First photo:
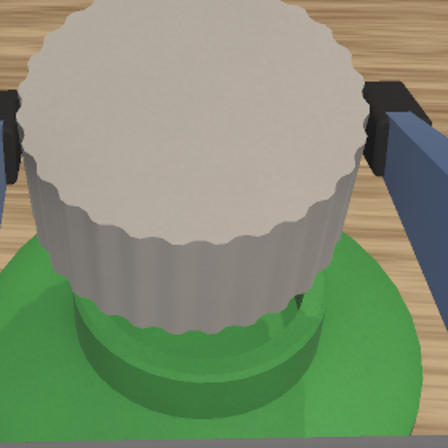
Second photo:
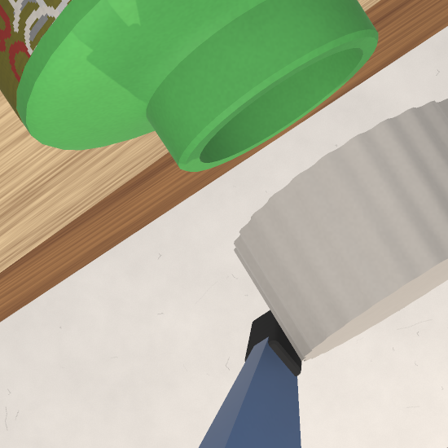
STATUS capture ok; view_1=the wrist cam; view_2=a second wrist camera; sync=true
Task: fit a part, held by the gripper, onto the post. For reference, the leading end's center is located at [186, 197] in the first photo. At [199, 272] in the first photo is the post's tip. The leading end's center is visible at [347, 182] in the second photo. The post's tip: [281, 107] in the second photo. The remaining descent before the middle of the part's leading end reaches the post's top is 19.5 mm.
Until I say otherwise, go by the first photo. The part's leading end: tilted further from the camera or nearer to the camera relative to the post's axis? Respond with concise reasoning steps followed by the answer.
If it were straight, the part would be seen about 45° from end-on
It's seen about 36° from end-on
Its rear end leans 45 - 36 = 9° nearer to the camera, so its leading end points further from the camera
Final answer: further
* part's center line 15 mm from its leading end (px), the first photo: [188, 141]
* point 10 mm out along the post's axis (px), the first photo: [201, 235]
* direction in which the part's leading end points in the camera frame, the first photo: [0.05, 0.59, 0.81]
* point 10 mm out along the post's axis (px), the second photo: [309, 150]
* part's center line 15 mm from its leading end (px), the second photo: [388, 245]
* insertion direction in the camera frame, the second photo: [-0.55, -0.84, -0.05]
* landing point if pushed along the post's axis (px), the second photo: [293, 99]
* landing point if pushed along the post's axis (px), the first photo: [183, 271]

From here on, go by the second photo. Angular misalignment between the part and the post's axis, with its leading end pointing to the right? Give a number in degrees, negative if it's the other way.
0

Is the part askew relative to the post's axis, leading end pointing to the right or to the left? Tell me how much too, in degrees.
0 deg

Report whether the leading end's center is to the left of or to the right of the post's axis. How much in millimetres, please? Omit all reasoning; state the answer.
2.9 mm right

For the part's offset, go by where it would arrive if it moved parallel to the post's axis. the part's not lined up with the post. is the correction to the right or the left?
to the left
